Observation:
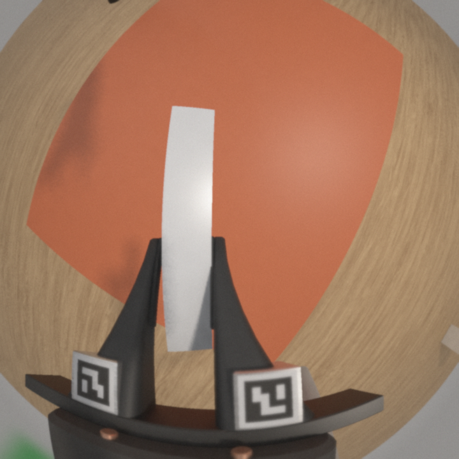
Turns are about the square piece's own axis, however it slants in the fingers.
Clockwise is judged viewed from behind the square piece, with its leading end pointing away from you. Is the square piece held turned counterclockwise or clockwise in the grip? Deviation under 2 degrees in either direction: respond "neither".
clockwise
